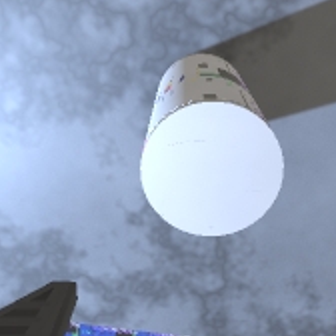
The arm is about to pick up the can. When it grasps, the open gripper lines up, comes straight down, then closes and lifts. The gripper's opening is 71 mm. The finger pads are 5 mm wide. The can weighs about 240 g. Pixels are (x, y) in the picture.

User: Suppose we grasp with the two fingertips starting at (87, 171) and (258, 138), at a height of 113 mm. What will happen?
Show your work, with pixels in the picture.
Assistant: Way in: a finger hits the can at (267, 147).
Answer: A finger hits the can on the way in.
